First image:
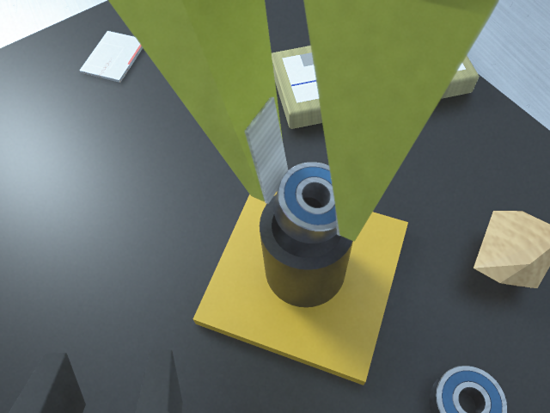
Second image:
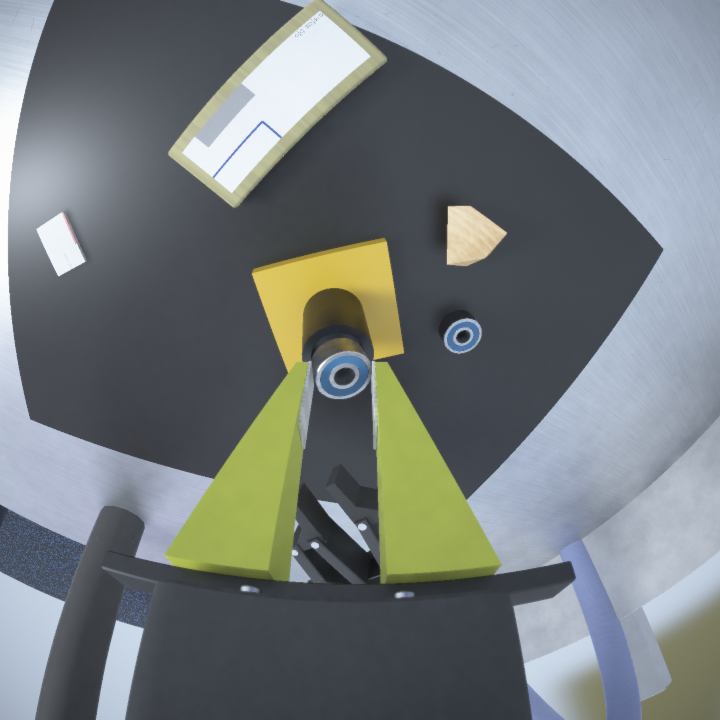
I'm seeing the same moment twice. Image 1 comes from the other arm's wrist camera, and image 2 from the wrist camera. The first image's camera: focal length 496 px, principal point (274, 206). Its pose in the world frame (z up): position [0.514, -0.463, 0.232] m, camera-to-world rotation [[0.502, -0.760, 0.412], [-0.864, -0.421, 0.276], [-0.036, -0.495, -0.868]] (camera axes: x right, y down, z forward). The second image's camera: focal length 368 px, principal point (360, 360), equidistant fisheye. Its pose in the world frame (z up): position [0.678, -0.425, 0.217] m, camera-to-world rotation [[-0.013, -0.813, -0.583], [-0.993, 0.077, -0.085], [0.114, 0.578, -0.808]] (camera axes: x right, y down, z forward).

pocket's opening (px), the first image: (307, 225)
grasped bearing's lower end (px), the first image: (309, 209)
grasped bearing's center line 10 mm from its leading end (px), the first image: (315, 196)
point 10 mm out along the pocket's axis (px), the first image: (307, 210)
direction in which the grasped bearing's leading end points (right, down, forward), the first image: [-0.13, 0.42, 0.90]
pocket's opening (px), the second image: (338, 356)
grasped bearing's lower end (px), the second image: (338, 362)
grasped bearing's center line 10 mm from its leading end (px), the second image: (344, 375)
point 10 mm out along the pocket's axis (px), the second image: (339, 370)
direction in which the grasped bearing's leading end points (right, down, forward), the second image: [-0.29, -0.54, 0.79]
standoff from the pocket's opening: 7 mm
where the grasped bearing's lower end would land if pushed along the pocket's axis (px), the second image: (337, 352)
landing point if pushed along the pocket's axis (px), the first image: (309, 219)
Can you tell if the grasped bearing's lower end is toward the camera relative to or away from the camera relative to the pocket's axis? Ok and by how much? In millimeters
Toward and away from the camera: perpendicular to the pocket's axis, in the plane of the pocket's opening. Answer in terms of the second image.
toward, 2 mm
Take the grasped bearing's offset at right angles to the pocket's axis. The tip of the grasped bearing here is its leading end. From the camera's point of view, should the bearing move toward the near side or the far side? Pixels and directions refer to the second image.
Toward the far side.
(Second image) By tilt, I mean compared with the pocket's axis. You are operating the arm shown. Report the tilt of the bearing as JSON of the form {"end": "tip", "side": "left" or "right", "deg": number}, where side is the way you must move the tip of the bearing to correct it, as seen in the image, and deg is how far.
{"end": "tip", "side": "right", "deg": 10}
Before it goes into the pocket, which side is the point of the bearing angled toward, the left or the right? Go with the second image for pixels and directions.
It's angled toward the left.
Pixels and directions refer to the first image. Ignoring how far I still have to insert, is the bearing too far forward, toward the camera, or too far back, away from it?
It's too far back.
